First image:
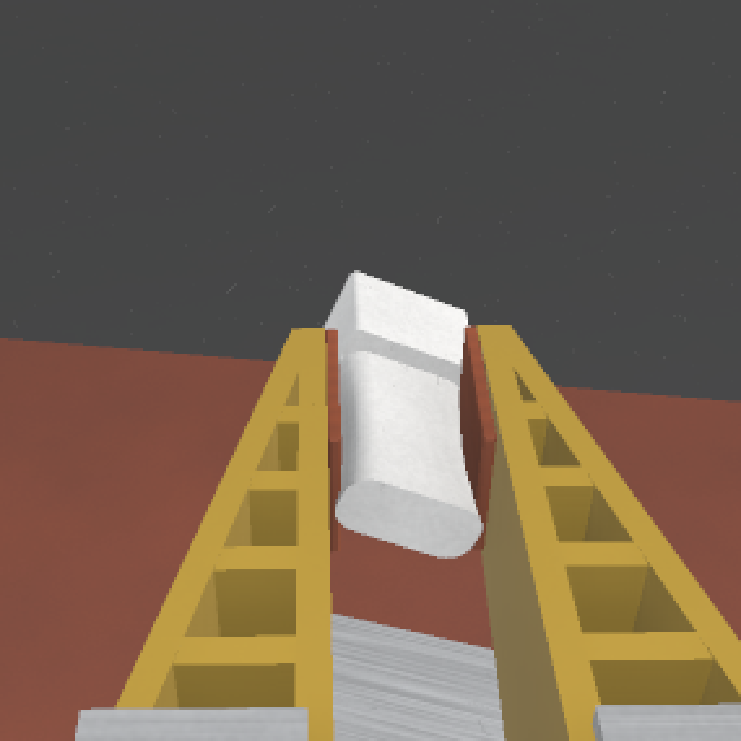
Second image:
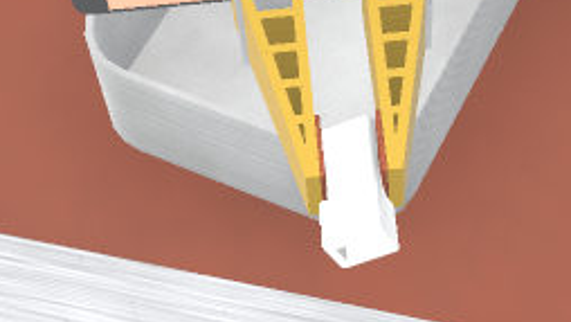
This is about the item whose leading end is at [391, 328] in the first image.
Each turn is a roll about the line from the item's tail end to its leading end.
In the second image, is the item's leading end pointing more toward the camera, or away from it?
toward
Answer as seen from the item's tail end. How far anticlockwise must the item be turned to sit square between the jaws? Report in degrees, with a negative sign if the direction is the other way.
24
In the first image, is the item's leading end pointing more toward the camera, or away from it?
away
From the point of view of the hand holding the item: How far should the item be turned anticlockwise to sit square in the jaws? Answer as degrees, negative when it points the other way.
24
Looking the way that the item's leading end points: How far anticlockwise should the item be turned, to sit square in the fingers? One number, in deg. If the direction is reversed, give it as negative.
24
